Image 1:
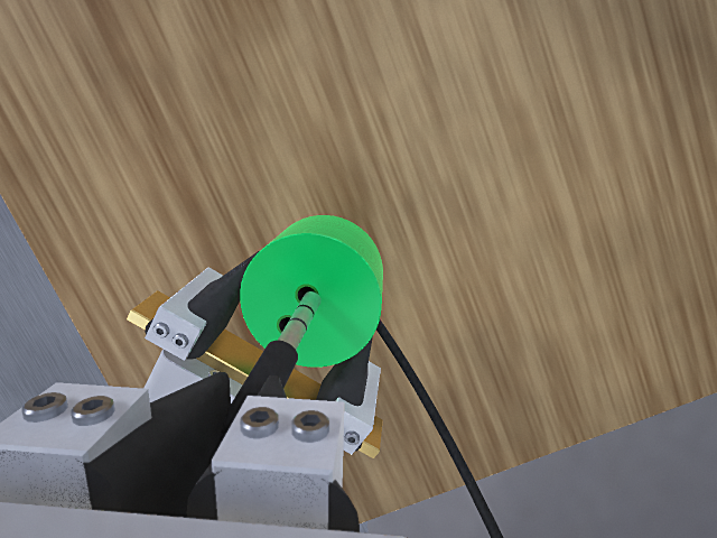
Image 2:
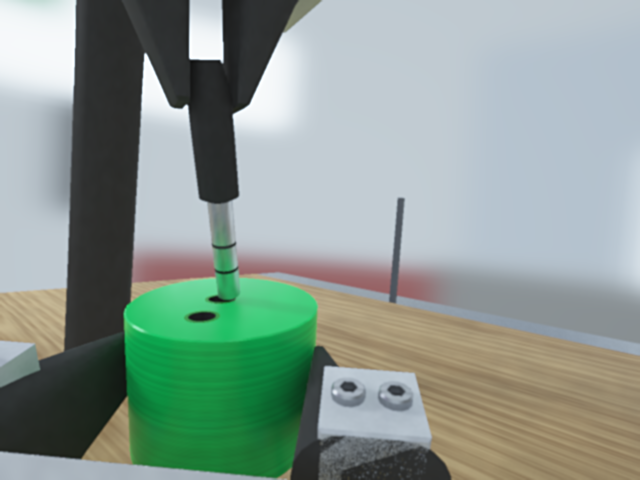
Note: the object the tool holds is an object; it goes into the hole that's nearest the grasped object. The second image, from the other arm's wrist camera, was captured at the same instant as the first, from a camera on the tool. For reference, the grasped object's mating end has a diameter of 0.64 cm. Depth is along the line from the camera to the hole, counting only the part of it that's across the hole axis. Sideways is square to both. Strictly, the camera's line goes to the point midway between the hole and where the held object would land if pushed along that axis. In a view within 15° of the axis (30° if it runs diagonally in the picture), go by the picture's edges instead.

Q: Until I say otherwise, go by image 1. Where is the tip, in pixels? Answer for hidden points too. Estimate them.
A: x=313, y=297
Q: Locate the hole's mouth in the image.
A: x=306, y=295
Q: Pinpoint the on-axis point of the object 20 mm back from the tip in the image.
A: x=293, y=332
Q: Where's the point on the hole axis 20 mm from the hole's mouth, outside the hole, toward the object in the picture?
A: x=295, y=317
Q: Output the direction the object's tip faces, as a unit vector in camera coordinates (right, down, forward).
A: [0.22, -0.49, 0.84]
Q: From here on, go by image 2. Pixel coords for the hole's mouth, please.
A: x=220, y=298
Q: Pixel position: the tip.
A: x=229, y=296
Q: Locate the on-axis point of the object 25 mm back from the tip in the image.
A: x=221, y=214
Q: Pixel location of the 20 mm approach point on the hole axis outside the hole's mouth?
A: x=220, y=229
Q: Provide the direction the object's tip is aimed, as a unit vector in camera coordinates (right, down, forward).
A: [-0.02, 0.90, 0.43]
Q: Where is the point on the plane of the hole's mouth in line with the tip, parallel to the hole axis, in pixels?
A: x=229, y=298
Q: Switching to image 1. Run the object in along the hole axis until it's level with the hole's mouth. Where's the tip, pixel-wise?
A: x=313, y=297
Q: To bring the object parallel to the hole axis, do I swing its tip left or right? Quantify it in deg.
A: 1.6 degrees left
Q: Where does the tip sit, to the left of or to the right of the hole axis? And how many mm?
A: 2.4 mm right
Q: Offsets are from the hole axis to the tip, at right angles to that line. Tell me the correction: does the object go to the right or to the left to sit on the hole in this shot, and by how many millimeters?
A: To the left, 2.4 millimeters
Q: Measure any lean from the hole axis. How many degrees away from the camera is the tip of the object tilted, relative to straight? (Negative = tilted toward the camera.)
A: -15.9°
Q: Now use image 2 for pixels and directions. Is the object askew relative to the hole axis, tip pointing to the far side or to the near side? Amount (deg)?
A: 15.1 degrees to the far side
